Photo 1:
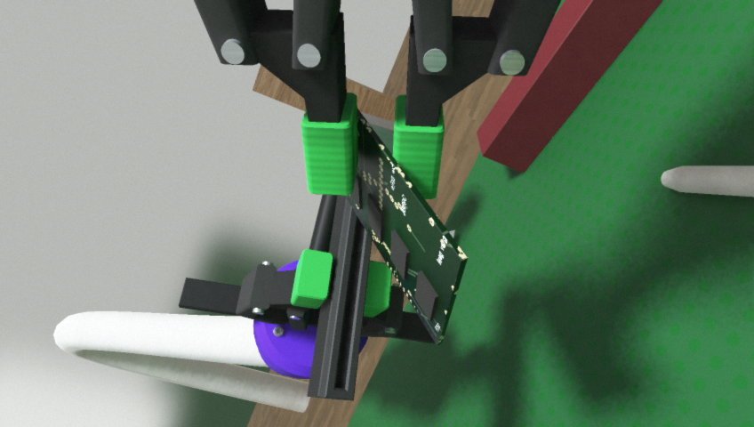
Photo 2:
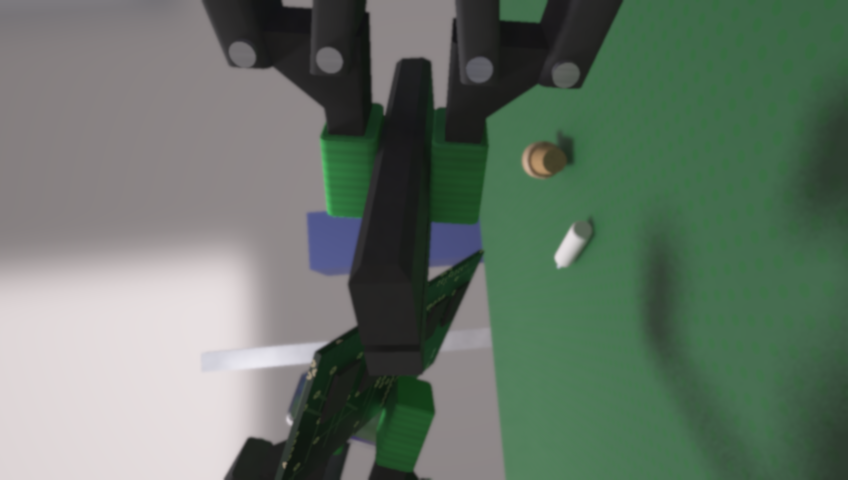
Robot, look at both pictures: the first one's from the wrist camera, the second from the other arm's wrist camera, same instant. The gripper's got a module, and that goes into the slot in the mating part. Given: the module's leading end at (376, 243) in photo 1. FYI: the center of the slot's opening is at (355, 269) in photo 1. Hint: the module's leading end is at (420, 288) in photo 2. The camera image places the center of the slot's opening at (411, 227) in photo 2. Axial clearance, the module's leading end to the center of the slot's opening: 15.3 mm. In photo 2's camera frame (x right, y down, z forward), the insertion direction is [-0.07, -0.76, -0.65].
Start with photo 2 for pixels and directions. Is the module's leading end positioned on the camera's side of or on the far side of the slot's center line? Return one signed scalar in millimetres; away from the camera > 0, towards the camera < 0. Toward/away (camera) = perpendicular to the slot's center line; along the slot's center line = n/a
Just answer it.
-5.5
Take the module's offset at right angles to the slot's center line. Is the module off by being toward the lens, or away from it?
Toward the lens, 5.5 mm.
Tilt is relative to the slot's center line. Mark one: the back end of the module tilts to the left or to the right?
left
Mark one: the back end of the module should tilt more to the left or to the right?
right
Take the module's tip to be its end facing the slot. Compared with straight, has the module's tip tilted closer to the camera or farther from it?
Farther from the camera.
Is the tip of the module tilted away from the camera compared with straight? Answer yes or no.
yes
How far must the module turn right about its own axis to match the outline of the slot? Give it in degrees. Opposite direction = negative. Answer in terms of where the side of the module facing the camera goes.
31.1
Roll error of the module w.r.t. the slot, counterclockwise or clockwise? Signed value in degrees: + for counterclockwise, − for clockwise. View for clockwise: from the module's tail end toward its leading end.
31.1
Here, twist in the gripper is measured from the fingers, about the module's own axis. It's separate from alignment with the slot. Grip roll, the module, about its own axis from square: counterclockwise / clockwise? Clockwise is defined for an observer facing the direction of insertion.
counterclockwise
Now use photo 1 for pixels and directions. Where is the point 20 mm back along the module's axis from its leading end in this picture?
(376, 206)
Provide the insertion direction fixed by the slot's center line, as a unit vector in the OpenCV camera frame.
[-0.38, 0.32, 0.87]
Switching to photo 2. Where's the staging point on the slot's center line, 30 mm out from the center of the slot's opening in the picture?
(421, 311)
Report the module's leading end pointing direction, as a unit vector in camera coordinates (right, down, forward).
[0.33, -0.83, -0.44]
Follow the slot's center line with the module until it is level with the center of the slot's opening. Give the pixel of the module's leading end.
(415, 242)
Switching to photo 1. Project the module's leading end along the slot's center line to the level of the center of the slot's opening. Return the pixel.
(360, 255)
